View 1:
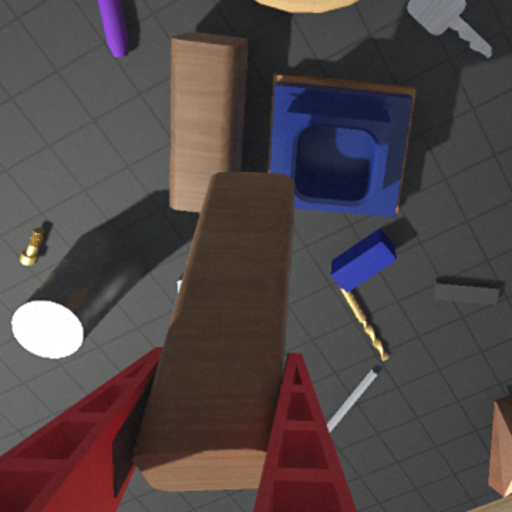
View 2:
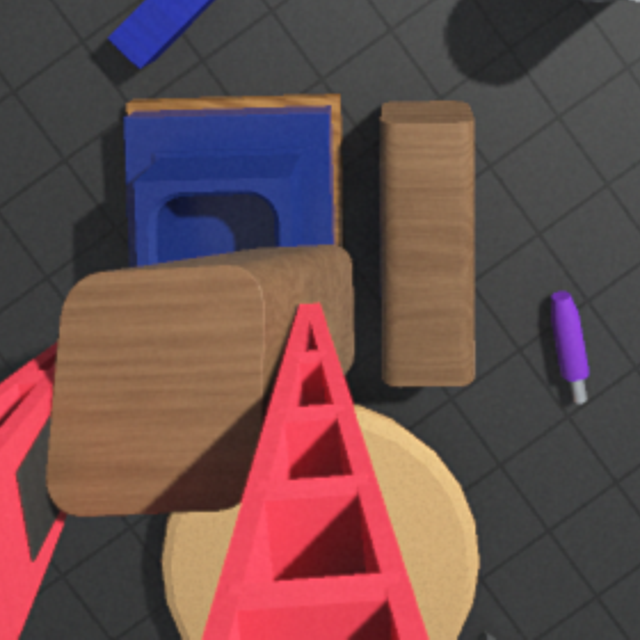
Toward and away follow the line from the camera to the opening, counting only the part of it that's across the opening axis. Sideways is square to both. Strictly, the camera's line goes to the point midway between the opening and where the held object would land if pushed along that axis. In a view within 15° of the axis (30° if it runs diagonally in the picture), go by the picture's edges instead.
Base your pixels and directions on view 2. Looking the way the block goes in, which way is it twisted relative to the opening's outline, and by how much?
Counterclockwise, 2°

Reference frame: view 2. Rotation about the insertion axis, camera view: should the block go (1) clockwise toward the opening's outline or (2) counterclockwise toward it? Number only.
1

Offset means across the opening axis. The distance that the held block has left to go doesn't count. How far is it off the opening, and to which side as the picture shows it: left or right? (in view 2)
27.3 mm to the right

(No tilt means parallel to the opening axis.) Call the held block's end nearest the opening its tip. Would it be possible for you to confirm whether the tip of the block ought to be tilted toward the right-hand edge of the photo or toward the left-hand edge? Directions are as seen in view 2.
It ought to be tilted toward the left-hand edge.

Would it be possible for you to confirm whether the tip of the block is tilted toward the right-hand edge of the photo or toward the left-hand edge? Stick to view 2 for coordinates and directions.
It is tilted toward the right-hand edge.

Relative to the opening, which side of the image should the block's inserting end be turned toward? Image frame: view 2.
Left

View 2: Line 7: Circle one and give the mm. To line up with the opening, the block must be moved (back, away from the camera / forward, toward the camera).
Back, away from the camera, 15.0 mm

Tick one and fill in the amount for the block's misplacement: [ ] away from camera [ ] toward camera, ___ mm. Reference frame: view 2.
Toward camera, 15.0 mm

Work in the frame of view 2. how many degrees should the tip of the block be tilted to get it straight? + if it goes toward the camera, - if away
+18°
